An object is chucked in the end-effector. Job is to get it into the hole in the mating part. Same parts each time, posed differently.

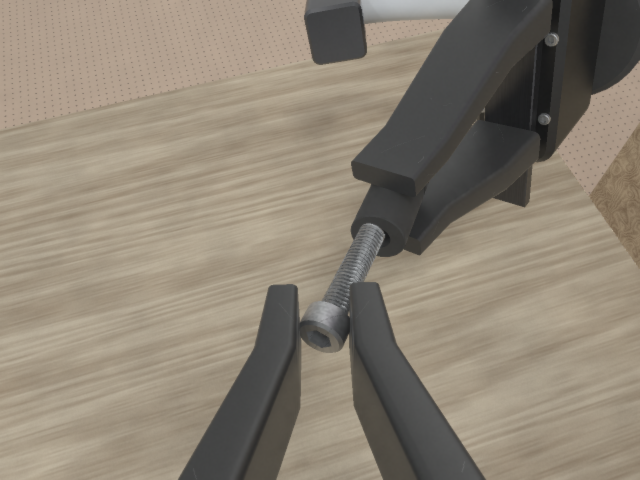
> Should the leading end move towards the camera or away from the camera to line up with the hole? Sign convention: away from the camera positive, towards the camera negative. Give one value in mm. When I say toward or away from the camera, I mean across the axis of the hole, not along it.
5

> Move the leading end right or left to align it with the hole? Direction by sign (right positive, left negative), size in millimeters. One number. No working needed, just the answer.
2
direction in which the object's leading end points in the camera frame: [0.39, -0.66, 0.64]

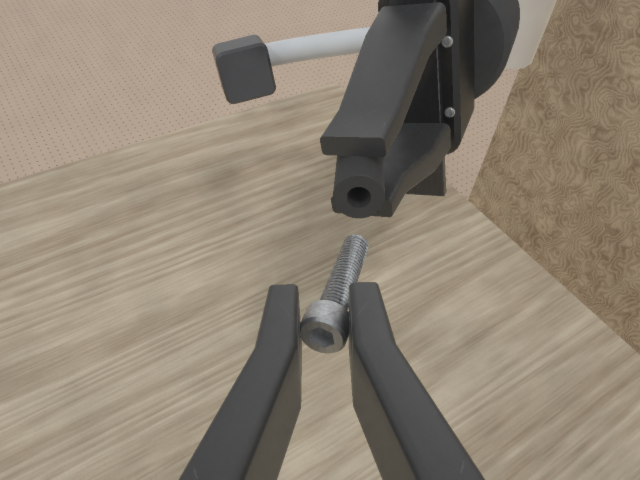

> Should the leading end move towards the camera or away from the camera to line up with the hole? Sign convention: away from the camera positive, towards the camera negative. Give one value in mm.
-2

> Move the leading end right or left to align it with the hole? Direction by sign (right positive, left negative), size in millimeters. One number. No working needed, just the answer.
0
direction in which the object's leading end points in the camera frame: [0.27, -0.56, 0.78]

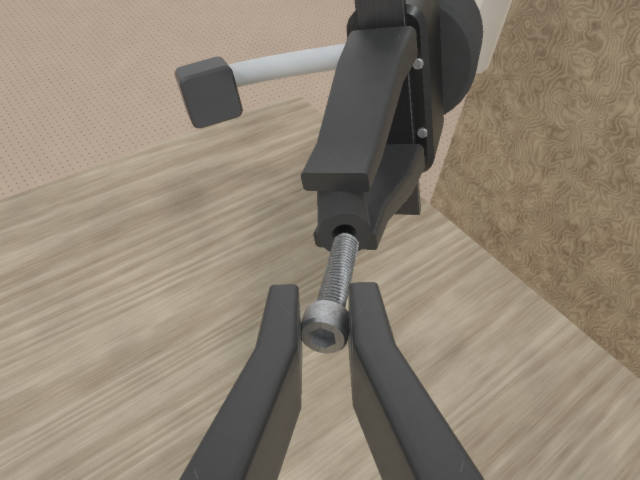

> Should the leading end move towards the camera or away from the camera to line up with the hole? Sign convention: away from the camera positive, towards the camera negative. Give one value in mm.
6
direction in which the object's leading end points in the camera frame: [0.18, -0.57, 0.80]

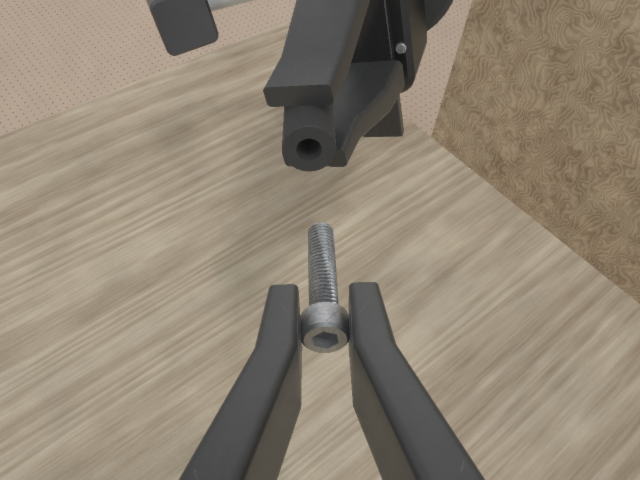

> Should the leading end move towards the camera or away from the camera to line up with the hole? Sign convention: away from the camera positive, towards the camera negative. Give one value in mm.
-12

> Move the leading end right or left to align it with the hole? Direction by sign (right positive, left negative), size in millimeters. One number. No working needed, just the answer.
-3
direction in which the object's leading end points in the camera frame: [-0.03, -0.68, 0.73]

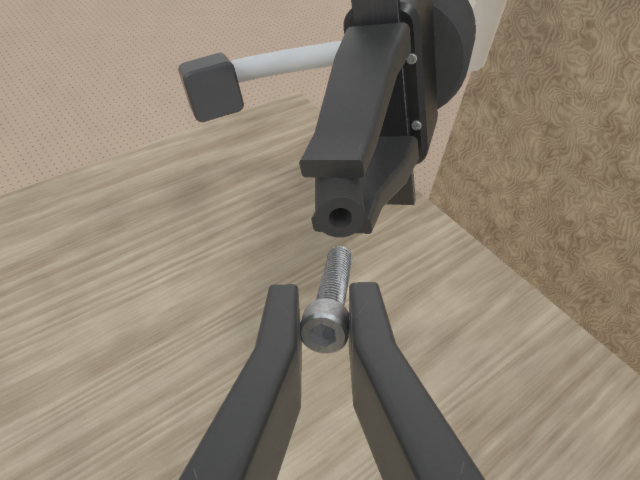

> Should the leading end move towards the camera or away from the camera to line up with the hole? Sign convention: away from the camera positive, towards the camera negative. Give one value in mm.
3

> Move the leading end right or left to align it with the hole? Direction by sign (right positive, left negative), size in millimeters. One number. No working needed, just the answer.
1
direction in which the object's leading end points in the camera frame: [0.14, -0.45, 0.88]

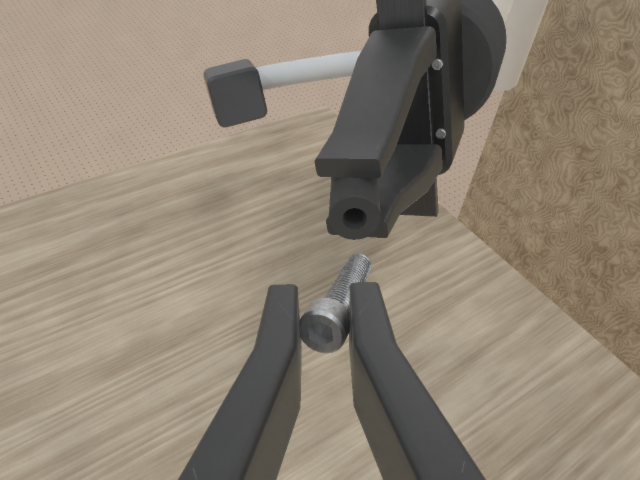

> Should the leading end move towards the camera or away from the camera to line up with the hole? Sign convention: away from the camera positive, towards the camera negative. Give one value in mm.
-4

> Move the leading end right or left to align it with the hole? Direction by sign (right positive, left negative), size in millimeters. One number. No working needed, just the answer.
-2
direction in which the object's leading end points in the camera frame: [0.31, -0.38, 0.87]

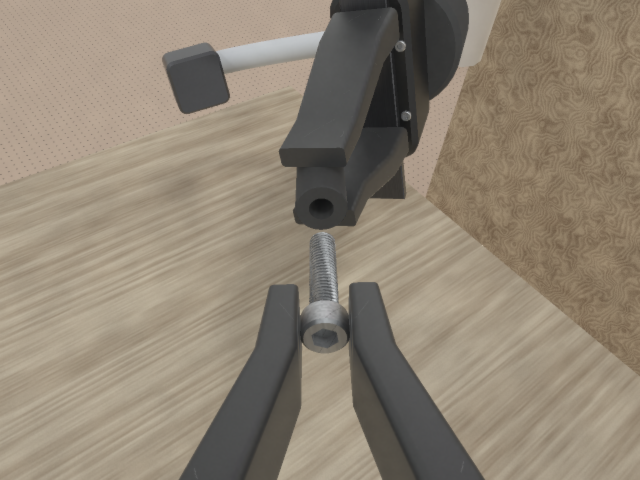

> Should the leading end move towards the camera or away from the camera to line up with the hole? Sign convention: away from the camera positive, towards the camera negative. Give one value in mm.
0

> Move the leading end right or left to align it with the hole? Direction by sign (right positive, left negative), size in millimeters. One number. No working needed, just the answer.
0
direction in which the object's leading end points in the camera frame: [-0.01, -0.59, 0.81]

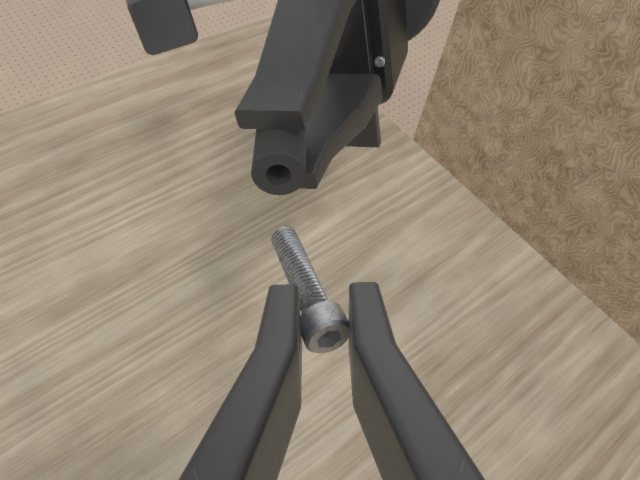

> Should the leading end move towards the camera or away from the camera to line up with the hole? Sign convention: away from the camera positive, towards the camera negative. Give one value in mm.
-5

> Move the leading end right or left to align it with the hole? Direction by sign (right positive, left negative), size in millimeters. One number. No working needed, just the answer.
-2
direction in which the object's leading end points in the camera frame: [-0.33, -0.64, 0.69]
